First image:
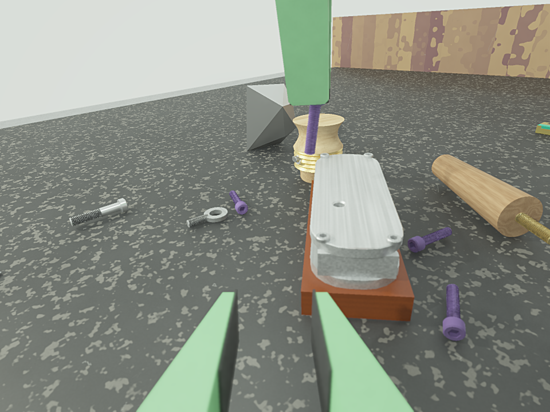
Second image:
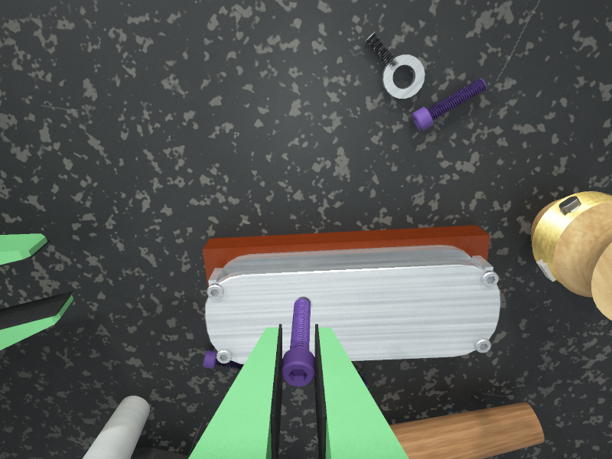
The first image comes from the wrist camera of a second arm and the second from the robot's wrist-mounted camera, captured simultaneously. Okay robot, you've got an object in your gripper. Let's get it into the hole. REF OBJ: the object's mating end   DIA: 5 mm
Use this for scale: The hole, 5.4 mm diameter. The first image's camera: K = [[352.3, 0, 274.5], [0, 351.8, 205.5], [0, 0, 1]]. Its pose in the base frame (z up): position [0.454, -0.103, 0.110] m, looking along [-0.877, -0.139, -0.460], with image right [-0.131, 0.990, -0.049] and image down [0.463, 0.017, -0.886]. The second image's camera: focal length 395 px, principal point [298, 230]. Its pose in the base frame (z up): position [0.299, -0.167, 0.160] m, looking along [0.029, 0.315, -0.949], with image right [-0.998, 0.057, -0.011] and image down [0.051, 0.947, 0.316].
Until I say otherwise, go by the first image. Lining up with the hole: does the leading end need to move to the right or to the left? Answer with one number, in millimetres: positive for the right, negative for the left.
13.9
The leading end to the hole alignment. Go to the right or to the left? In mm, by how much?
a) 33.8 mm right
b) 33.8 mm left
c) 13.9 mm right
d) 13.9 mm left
c
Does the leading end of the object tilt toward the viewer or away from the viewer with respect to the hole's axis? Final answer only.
Away
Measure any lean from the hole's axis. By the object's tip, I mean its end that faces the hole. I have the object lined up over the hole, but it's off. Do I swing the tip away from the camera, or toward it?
Toward the camera.
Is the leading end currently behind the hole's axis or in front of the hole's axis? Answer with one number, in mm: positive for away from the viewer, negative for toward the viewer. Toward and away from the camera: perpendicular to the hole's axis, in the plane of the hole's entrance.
0.4
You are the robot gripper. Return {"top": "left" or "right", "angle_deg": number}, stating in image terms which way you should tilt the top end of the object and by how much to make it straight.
{"top": "left", "angle_deg": 7}
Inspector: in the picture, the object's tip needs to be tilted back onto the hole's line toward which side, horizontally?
Right
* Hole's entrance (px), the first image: [339, 203]
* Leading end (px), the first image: [309, 153]
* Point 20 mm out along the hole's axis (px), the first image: [340, 164]
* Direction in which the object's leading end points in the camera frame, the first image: [-0.06, 0.86, 0.51]
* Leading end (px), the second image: [302, 305]
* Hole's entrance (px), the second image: [303, 304]
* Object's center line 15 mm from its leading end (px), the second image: [300, 340]
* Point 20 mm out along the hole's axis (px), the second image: [303, 336]
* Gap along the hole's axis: 25.2 mm
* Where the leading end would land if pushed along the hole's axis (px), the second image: [302, 269]
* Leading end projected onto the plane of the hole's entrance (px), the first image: [309, 203]
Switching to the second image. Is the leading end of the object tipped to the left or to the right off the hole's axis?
Right
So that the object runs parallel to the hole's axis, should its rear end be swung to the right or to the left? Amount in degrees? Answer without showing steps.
2° right
